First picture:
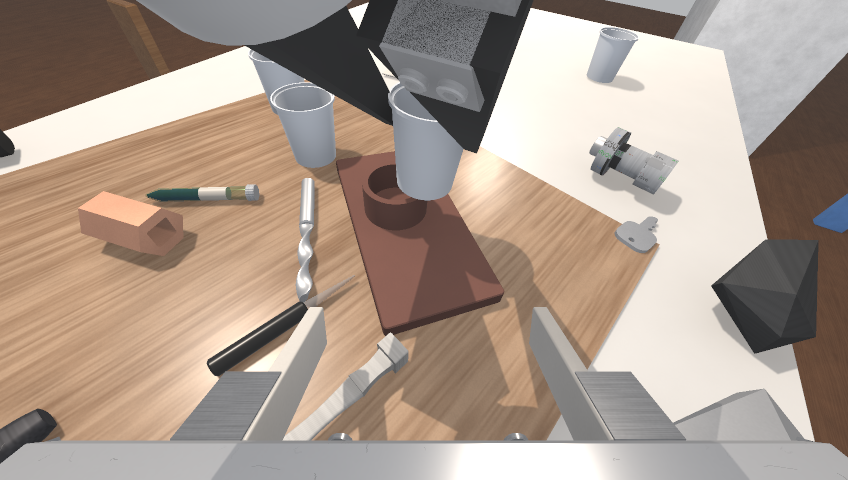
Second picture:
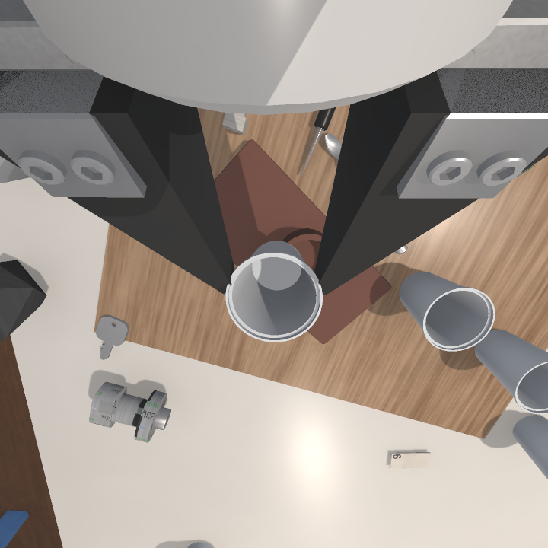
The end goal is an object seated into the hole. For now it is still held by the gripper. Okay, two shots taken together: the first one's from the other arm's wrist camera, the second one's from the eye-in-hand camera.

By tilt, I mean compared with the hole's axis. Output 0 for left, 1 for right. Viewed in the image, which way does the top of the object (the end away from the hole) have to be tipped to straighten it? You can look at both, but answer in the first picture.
0
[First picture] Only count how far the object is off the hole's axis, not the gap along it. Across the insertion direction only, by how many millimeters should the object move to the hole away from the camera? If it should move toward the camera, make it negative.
+11 mm
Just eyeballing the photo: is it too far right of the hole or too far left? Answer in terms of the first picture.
It's too far right.
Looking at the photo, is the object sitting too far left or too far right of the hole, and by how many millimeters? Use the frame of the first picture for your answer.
Too far right, 17 mm
